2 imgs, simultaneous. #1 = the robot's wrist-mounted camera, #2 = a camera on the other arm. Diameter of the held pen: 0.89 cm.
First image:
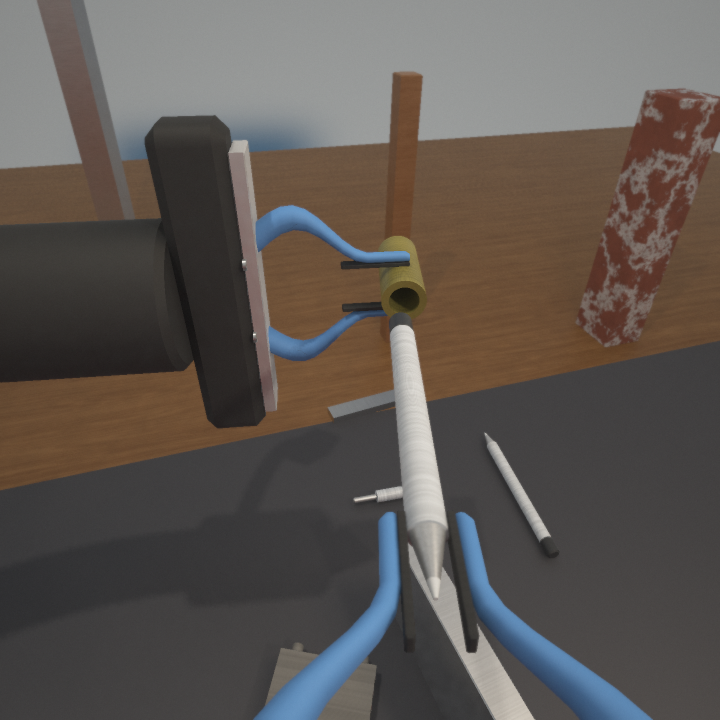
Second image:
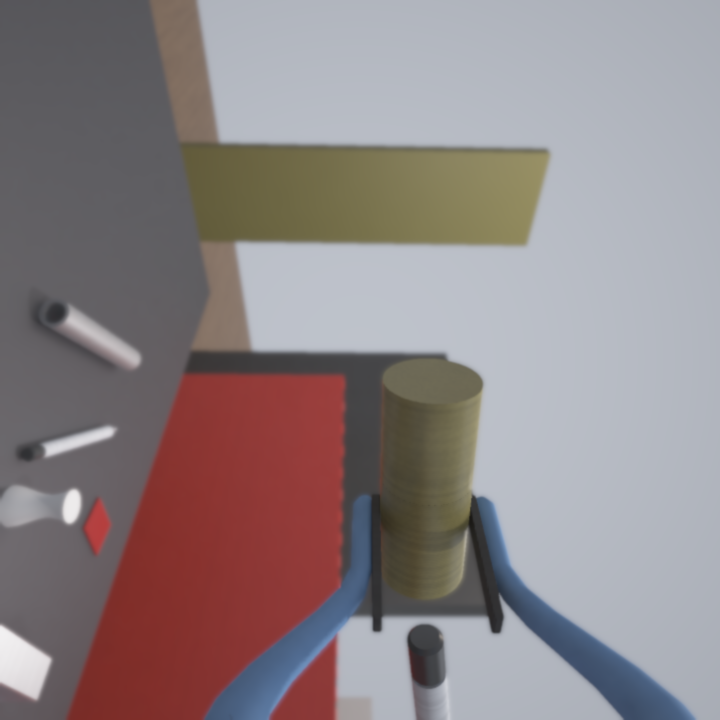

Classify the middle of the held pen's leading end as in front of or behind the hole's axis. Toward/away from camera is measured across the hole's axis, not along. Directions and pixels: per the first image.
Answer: in front
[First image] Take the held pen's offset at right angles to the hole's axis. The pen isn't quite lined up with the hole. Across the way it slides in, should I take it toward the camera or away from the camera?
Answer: away
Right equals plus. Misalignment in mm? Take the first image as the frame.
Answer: -2.7 mm
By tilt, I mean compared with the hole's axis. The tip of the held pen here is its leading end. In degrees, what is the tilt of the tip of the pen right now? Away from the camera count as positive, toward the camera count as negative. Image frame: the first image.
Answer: +7°
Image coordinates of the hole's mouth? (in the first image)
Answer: (404, 301)
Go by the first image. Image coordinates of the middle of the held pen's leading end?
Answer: (400, 321)
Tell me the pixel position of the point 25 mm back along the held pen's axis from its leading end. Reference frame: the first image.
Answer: (404, 352)
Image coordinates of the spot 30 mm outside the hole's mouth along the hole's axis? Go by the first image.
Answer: (410, 340)
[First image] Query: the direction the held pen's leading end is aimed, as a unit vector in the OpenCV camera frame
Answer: [0.01, -0.48, 0.88]
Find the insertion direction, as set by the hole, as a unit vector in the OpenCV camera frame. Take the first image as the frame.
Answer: [-0.01, -0.58, 0.82]
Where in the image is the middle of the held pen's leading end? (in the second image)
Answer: (424, 636)
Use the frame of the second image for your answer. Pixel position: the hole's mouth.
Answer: (420, 565)
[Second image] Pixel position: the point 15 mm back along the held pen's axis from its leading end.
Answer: (429, 679)
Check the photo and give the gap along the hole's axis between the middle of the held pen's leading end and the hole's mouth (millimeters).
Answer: 19.4 mm
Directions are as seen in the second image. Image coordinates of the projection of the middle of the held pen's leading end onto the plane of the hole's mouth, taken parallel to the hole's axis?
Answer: (429, 575)
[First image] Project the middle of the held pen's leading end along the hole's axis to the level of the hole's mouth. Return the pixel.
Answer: (397, 297)
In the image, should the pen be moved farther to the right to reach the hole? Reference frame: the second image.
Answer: No
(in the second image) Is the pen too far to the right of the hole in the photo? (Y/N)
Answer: Y
